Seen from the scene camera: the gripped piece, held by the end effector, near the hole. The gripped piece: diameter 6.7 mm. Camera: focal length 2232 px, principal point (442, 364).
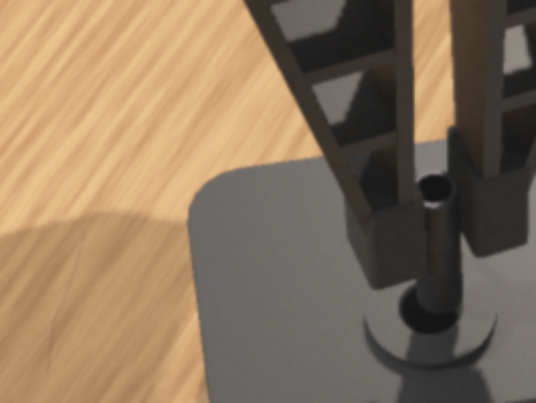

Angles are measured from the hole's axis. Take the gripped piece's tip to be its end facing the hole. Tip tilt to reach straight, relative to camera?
3° away from the camera.
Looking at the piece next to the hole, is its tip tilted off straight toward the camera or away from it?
Its tip is tilted off toward the camera.
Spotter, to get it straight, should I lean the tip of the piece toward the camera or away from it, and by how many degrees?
Away from the camera, 3°
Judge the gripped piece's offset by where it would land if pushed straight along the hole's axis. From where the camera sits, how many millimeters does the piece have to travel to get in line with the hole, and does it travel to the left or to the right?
1.4 mm, to the left
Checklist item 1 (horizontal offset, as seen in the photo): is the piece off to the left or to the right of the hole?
Right
